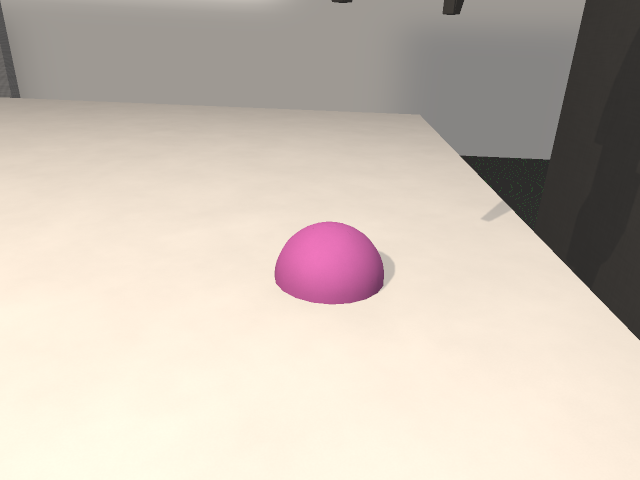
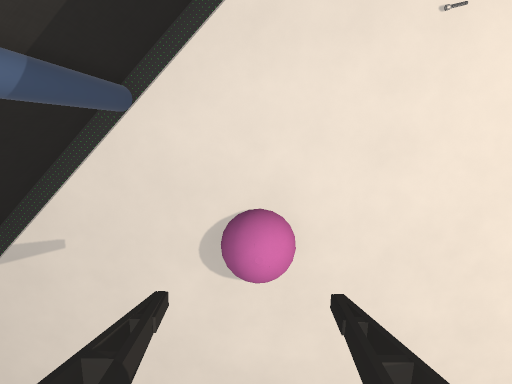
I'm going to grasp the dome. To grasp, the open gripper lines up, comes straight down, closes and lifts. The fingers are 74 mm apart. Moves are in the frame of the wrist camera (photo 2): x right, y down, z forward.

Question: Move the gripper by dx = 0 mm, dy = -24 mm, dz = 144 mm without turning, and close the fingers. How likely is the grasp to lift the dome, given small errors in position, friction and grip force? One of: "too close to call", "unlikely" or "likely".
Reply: unlikely

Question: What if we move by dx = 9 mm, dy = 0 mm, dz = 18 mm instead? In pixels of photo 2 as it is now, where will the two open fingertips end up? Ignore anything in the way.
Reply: (196, 286) and (339, 288)
